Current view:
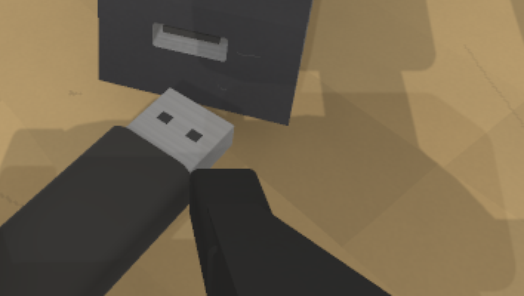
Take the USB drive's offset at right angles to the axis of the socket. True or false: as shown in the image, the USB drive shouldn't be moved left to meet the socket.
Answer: False

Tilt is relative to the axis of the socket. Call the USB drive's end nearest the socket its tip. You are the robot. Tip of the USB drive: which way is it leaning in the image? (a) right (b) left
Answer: a

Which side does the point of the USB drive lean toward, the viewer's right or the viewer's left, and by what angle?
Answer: The viewer's right, 22°

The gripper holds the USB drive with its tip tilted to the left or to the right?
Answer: The tip is tilted to the right.

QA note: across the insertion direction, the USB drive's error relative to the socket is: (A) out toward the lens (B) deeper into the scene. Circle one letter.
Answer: B
